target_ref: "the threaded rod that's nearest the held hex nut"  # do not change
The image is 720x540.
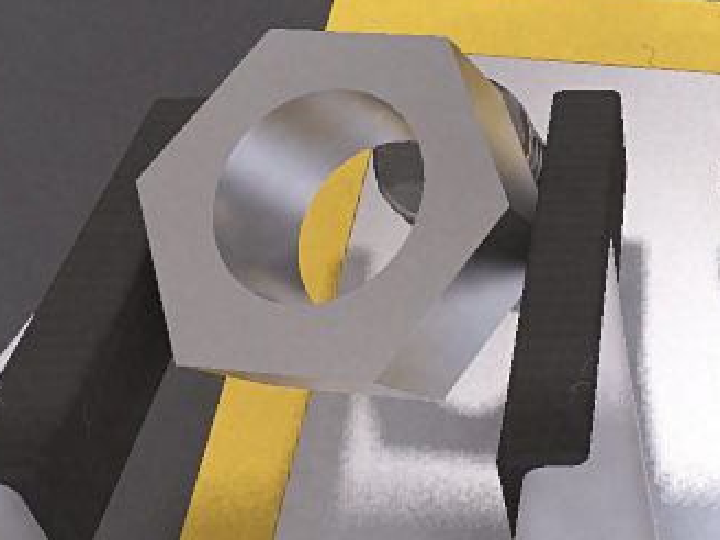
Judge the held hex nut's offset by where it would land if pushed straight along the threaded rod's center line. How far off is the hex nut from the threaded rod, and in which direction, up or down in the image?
11.7 mm down
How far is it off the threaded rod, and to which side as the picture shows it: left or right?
0.7 mm to the left
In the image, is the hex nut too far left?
Yes
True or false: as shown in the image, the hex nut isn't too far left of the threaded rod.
False
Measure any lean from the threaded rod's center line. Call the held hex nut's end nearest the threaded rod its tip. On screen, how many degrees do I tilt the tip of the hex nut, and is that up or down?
2.2°, down
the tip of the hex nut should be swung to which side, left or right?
left
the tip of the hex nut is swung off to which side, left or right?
right
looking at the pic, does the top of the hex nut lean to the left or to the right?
left
